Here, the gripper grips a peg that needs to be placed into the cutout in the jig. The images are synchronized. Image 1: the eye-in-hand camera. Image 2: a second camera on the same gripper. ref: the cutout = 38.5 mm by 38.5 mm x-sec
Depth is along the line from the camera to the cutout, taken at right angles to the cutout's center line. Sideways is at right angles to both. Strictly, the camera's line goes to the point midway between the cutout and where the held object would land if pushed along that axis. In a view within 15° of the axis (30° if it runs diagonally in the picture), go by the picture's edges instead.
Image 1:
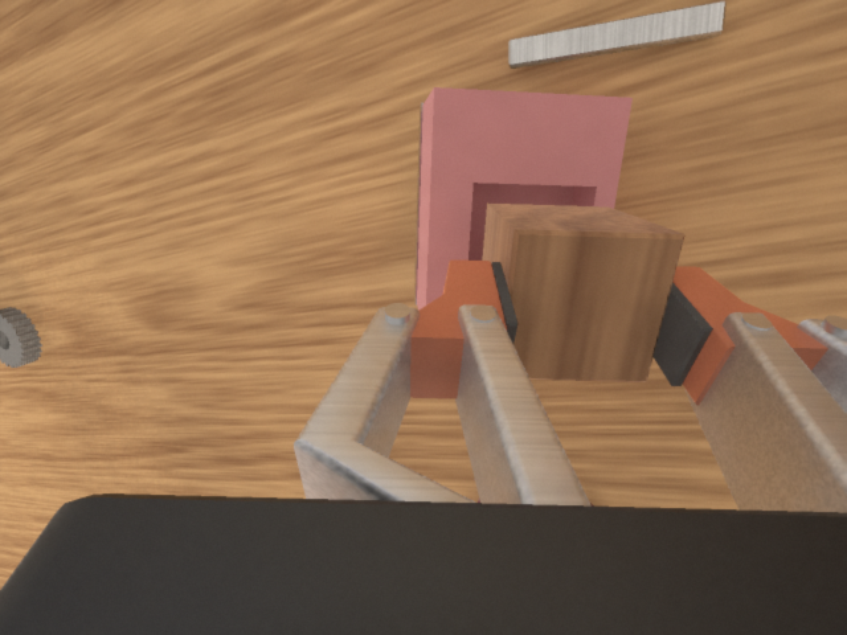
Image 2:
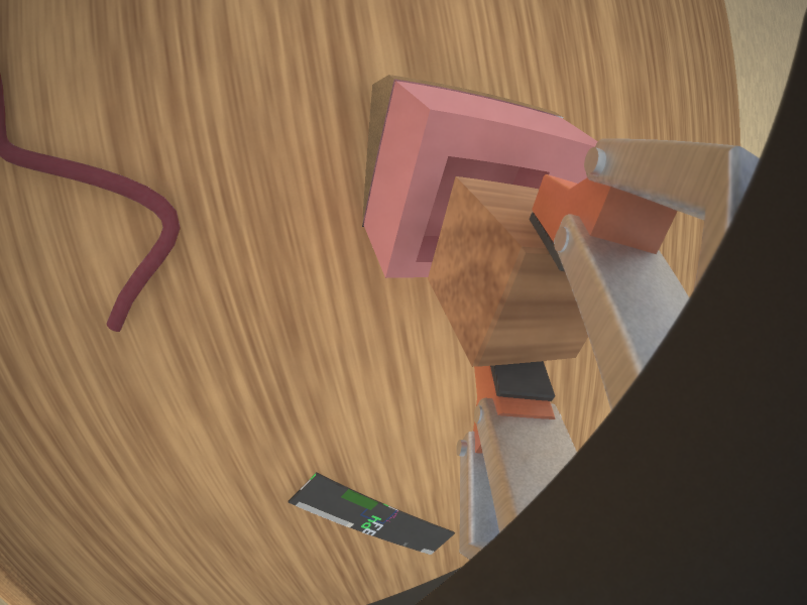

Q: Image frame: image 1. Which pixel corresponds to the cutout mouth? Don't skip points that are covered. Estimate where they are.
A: (528, 248)

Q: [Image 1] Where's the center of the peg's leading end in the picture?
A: (539, 263)

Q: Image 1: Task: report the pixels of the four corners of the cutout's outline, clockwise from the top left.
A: (473, 182), (596, 186), (578, 306), (465, 305)

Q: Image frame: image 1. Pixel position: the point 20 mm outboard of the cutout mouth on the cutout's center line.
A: (553, 260)

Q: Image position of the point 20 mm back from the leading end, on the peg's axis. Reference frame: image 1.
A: (559, 284)

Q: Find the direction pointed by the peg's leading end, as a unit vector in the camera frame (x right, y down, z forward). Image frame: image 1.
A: [0.01, -0.37, 0.93]

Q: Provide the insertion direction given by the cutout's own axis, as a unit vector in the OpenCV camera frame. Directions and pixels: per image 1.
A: [-0.09, -0.31, 0.95]

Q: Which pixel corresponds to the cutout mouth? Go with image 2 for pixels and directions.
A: (483, 216)

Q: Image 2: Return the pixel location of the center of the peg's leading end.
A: (490, 233)

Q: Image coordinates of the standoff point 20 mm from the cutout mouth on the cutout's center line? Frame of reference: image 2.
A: (512, 252)

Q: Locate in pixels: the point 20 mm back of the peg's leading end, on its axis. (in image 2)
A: (520, 269)

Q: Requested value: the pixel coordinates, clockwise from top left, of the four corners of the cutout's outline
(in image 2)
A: (448, 156), (549, 172), (509, 262), (415, 262)

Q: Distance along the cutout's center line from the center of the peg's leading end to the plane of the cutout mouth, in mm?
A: 10.1 mm

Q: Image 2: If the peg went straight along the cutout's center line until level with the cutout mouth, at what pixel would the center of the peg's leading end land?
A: (476, 215)

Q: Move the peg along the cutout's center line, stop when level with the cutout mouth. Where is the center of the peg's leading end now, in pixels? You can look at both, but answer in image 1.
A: (527, 256)

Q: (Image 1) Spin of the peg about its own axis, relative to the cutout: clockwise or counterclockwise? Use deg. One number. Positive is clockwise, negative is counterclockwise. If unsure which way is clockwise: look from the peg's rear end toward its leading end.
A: 0

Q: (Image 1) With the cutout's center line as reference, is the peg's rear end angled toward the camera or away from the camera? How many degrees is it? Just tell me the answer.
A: 3° toward

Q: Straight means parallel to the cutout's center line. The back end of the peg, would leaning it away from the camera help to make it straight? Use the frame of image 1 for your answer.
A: Yes

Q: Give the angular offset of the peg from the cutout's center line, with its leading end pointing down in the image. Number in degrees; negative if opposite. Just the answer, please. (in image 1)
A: -6

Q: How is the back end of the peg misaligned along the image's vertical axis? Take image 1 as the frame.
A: Tilted down

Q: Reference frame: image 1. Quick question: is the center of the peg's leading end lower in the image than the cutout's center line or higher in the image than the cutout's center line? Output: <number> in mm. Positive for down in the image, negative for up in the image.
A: 2.6
